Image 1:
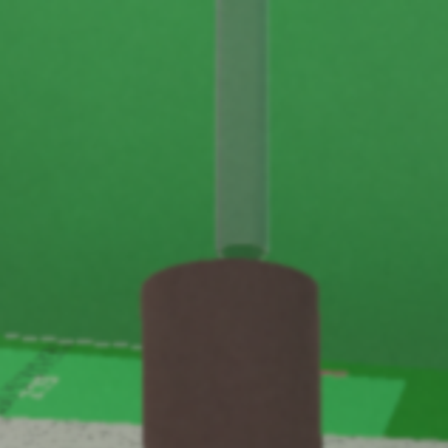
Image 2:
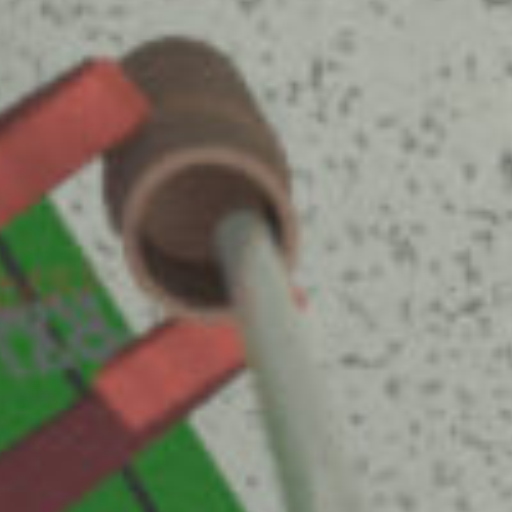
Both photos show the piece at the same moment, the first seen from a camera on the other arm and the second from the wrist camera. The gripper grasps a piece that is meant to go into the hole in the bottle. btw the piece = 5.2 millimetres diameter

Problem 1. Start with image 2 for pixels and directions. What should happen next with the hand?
It's lined up and straight, so slide it straight in.
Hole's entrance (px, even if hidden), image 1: [230, 291]
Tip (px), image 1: [242, 252]
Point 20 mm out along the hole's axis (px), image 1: [227, 95]
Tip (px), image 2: [243, 237]
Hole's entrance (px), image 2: [211, 236]
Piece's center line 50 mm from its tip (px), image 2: [276, 345]
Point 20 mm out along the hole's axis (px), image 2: [219, 269]
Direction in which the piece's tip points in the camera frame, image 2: [-0.18, -0.34, 0.92]
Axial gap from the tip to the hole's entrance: 5.0 mm
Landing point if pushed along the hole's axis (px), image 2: [240, 230]
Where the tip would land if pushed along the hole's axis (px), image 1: [243, 301]
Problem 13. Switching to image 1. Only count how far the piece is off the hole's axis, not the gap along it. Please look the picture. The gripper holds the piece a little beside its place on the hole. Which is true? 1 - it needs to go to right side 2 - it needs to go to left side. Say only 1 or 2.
2
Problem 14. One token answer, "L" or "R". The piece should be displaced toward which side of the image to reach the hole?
L
